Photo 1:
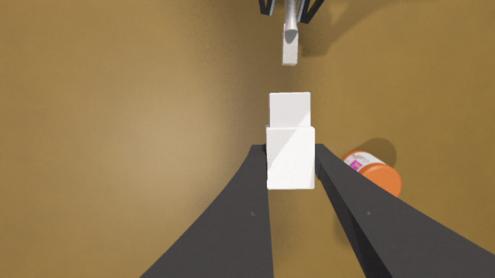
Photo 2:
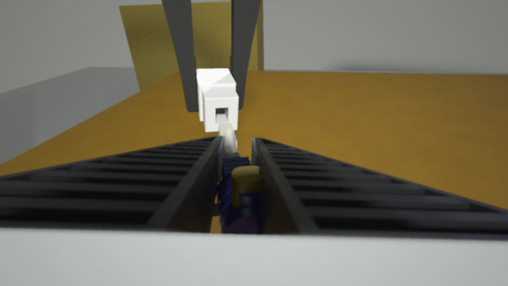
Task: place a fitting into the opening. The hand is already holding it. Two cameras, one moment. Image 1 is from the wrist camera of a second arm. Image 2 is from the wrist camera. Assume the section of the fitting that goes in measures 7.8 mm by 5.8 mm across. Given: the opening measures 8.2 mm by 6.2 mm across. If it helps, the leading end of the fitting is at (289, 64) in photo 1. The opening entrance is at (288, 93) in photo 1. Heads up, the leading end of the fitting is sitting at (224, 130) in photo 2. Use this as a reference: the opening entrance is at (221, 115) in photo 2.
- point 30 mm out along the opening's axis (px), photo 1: (287, 19)
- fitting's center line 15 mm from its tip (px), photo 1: (290, 27)
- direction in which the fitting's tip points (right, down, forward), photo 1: [-0.02, 0.99, 0.12]
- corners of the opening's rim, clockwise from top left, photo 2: (215, 108), (228, 107), (228, 122), (215, 123)
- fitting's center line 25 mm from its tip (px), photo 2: (233, 165)
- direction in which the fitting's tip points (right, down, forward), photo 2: [-0.21, -0.54, 0.81]
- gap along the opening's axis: 12 mm
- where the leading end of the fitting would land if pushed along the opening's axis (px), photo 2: (220, 117)
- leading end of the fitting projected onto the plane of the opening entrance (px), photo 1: (289, 93)
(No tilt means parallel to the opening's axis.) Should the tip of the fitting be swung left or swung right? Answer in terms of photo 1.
It should be swung right.
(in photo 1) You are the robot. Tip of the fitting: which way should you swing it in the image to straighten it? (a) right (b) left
a
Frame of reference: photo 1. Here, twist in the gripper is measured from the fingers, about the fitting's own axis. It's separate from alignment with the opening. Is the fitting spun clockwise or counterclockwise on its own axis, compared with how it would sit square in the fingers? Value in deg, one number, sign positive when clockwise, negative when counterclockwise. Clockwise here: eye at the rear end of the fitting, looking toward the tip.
0
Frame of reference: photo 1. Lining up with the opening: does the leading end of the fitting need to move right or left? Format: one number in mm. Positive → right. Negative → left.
0
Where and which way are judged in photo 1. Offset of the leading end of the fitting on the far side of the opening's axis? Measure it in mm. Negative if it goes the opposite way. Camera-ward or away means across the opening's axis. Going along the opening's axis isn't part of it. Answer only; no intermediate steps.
1
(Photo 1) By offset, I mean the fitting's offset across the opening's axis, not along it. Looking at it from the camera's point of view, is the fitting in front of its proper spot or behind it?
behind
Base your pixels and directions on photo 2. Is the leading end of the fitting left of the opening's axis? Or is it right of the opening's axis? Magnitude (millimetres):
1 mm left
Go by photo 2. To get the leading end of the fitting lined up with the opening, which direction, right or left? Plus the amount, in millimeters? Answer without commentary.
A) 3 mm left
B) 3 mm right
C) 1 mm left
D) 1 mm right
D
